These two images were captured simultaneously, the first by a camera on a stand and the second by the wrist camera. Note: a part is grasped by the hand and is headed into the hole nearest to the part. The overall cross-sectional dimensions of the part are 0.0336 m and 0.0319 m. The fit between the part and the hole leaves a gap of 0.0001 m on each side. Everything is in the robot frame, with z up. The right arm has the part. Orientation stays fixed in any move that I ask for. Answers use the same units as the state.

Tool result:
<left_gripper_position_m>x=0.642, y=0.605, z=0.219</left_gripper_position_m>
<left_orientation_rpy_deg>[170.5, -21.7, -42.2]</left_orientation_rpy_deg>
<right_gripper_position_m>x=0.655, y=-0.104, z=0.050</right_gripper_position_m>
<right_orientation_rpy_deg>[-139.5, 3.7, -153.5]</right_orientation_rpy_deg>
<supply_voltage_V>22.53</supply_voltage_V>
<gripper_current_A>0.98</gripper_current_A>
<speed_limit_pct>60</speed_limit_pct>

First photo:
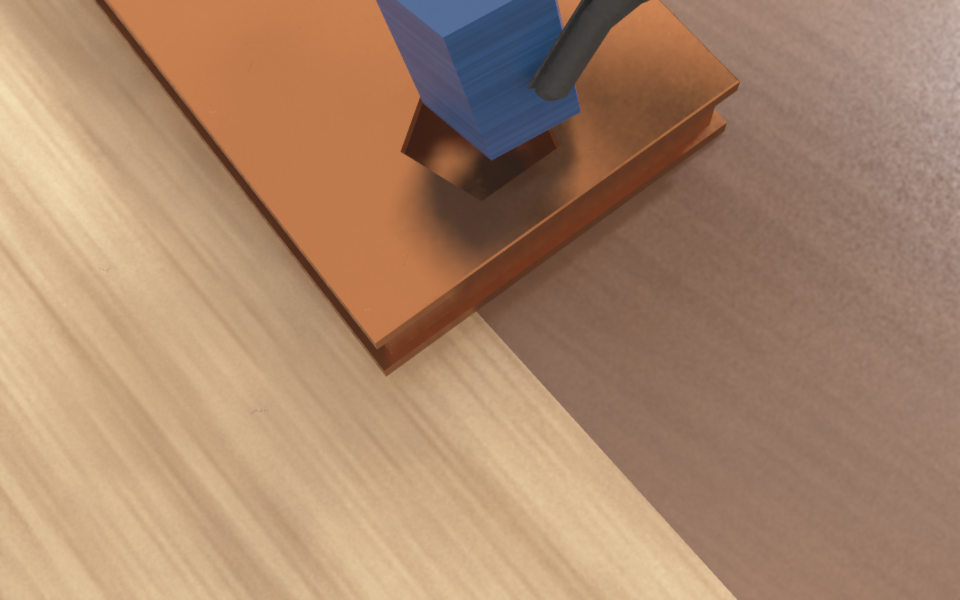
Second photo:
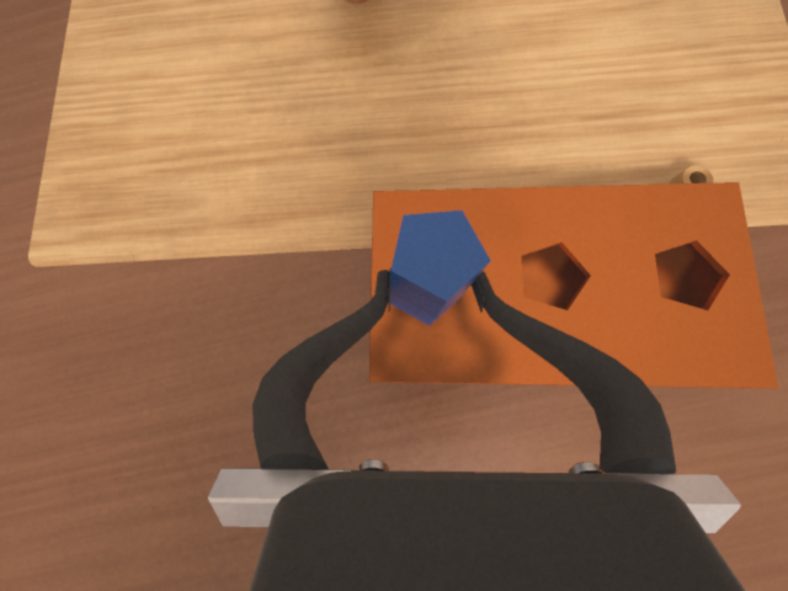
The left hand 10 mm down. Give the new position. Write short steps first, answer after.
Now at x=0.642, y=0.605, z=0.219
Move by x=0.000, y=0.000, z=-0.010
x: 0.642 + 0.000 = 0.642
y: 0.605 + 0.000 = 0.605
z: 0.219 - 0.010 = 0.209
Final answer: x=0.642, y=0.605, z=0.209
